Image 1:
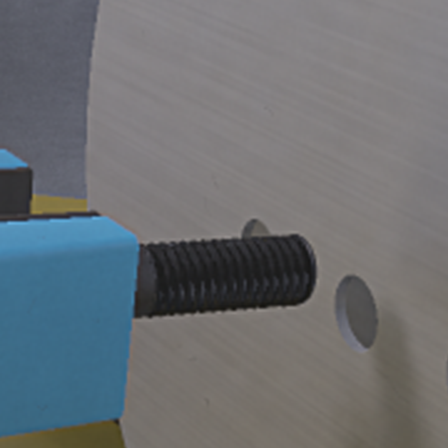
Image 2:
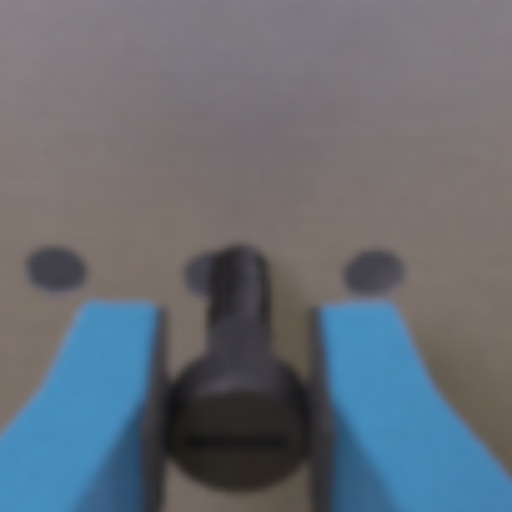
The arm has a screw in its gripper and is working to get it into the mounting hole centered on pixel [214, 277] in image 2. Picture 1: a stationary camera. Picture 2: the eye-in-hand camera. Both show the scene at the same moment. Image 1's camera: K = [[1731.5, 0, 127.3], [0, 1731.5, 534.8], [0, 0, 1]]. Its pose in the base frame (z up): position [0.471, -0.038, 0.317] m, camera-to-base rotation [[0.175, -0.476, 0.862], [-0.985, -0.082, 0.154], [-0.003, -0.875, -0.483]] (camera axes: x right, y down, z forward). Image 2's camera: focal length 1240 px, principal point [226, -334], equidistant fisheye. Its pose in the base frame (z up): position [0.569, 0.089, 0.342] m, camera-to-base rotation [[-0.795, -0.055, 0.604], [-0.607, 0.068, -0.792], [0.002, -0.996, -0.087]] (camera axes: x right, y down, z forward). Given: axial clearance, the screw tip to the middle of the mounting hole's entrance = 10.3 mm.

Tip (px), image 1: [299, 269]
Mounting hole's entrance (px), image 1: [355, 313]
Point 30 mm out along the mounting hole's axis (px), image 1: [126, 359]
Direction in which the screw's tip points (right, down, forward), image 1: [0.89, -0.13, 0.44]
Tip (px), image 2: [239, 268]
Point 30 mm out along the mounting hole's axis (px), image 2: [209, 406]
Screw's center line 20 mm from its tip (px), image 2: [238, 342]
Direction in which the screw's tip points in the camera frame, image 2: [0.01, 0.01, 1.00]
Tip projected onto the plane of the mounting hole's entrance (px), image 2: [239, 229]
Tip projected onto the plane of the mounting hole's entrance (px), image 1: [376, 255]
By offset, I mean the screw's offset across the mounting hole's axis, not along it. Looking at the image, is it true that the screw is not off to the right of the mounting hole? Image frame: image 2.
No
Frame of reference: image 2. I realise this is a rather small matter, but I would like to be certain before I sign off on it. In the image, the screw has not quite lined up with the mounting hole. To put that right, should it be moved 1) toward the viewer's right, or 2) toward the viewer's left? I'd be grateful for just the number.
2
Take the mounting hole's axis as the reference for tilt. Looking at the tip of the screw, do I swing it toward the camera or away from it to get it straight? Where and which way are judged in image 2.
Toward
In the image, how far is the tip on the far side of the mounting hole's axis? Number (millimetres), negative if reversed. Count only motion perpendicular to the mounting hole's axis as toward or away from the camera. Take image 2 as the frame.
-8.3
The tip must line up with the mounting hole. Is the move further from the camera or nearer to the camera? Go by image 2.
Further
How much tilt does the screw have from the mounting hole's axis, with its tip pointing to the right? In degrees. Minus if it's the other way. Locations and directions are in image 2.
0
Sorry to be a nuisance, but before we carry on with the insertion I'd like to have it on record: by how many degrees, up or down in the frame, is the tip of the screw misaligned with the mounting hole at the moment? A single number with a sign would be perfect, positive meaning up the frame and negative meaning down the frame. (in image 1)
-5°
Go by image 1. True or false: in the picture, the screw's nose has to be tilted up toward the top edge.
True
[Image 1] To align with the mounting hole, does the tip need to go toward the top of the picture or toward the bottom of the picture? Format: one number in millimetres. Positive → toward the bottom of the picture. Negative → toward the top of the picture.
6.1
